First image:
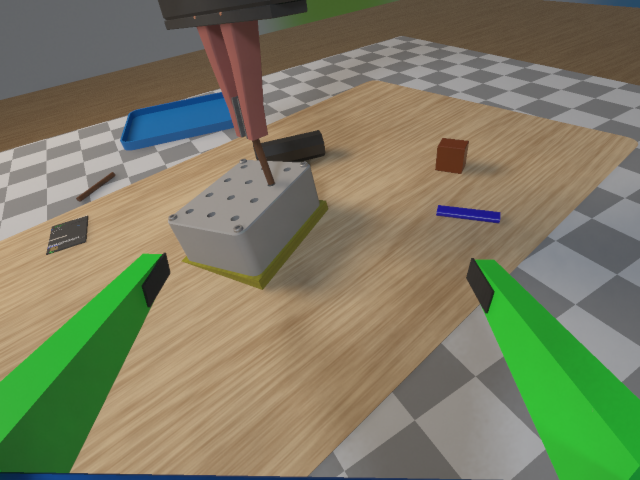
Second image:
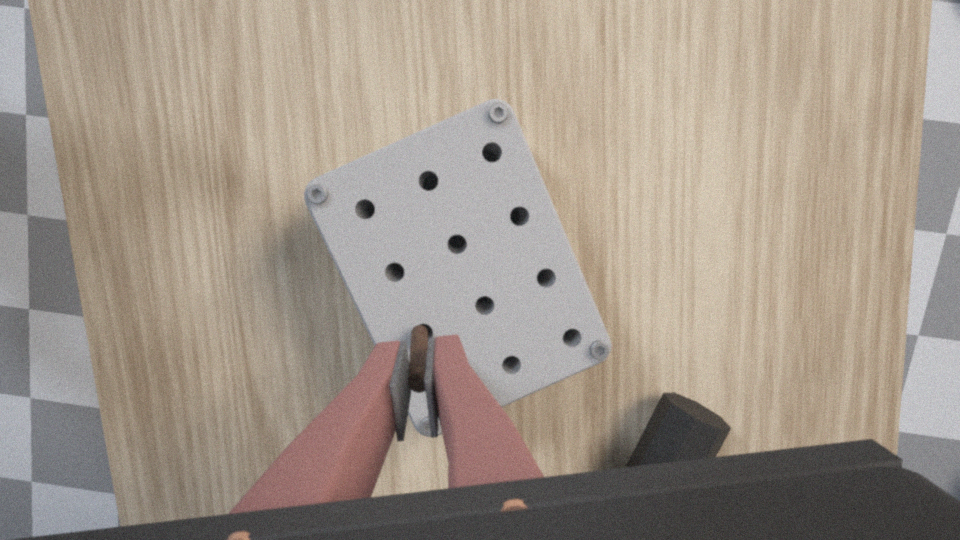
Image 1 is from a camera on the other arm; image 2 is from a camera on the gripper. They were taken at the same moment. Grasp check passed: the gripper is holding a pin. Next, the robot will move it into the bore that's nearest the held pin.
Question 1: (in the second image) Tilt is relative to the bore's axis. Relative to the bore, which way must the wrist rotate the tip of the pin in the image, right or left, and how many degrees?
Right, 3.8 degrees
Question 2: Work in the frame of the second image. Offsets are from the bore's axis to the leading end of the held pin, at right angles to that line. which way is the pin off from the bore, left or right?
left
